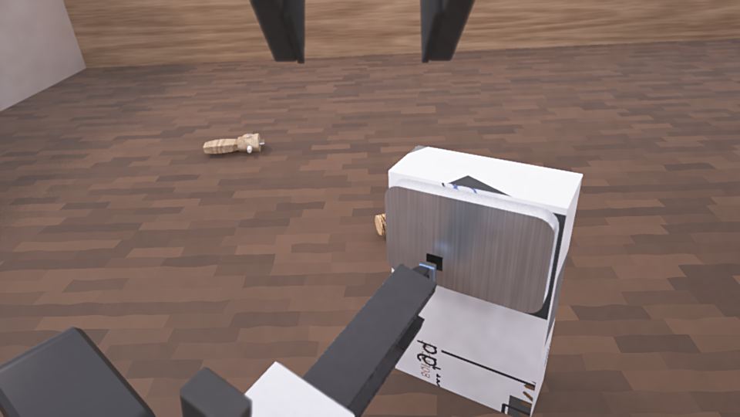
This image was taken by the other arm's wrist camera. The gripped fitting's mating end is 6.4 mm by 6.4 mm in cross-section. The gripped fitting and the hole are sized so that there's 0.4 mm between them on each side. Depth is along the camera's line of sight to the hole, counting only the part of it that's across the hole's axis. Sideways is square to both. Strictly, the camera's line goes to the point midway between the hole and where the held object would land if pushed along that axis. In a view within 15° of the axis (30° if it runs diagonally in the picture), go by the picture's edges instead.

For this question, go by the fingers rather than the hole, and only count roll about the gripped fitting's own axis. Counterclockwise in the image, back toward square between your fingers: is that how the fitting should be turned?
No
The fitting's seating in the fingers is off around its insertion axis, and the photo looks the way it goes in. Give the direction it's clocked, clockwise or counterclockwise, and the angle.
counterclockwise, 14°
